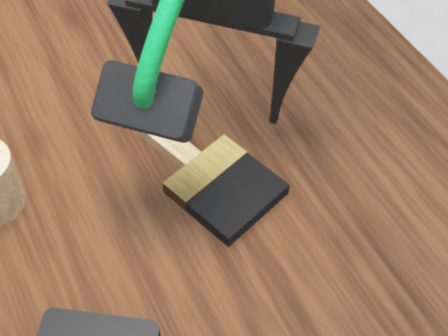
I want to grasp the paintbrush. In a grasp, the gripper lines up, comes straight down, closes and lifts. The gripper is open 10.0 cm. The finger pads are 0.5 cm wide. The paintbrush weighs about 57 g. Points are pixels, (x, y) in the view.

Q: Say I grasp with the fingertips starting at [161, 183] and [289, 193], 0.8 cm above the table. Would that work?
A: Yes.
